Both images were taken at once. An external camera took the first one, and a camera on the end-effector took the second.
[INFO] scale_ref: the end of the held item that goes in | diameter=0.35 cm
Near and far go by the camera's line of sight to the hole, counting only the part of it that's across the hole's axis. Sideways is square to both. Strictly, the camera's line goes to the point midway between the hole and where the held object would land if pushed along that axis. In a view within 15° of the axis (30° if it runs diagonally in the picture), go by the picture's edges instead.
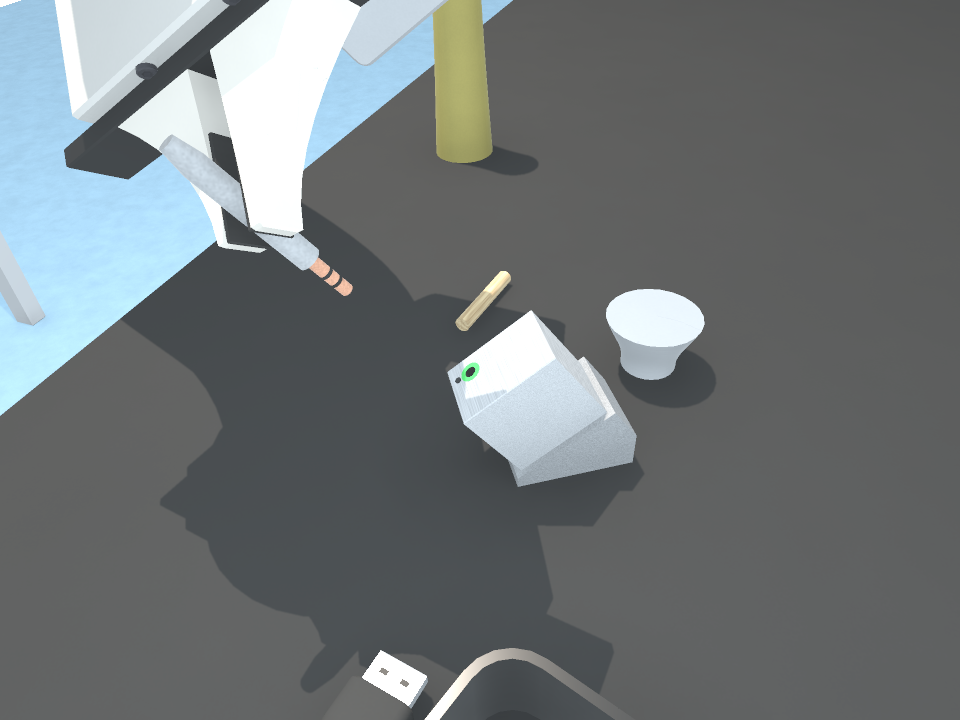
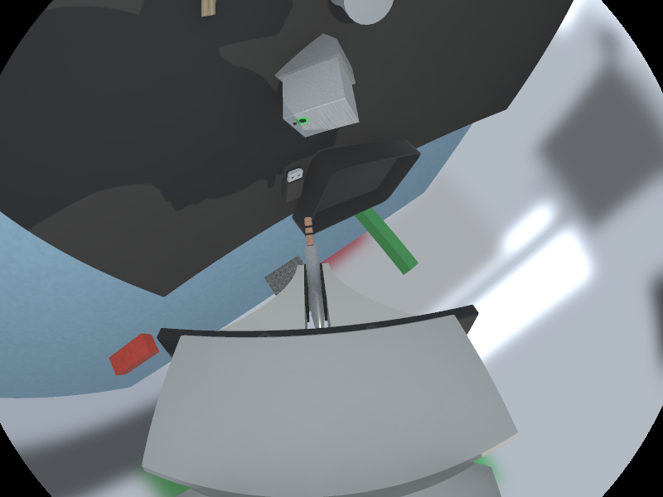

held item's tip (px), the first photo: (348, 291)
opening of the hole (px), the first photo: (470, 371)
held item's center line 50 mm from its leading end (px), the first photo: (186, 159)
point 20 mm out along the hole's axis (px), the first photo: (430, 336)
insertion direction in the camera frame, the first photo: [0.57, 0.53, 0.62]
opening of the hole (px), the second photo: (302, 120)
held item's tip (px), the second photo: (307, 217)
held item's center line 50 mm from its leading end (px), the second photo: (318, 318)
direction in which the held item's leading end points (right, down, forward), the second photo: [-0.10, -0.99, 0.00]
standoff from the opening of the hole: 50.8 mm
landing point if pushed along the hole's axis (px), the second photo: (301, 127)
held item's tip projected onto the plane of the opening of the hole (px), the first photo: (464, 390)
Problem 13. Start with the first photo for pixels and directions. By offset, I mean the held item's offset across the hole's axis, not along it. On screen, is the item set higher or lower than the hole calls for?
lower
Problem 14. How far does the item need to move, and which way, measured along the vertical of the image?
5.4 mm toward the top
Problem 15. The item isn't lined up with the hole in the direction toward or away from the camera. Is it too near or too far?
Too near
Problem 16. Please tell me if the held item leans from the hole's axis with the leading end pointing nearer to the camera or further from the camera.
further
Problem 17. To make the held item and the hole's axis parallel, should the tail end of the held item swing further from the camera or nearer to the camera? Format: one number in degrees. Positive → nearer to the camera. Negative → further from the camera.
-2
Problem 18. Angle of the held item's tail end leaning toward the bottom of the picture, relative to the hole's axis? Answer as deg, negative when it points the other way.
+1
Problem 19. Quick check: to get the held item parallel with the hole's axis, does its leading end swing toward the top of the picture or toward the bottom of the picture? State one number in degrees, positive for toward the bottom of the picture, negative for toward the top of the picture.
+1
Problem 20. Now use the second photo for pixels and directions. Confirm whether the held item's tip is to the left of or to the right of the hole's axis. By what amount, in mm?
left, 1.1 mm
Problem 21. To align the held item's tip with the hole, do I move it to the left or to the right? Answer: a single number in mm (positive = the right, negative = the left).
+1.1
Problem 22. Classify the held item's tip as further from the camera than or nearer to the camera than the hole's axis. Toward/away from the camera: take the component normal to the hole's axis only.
further
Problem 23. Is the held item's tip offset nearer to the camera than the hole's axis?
no
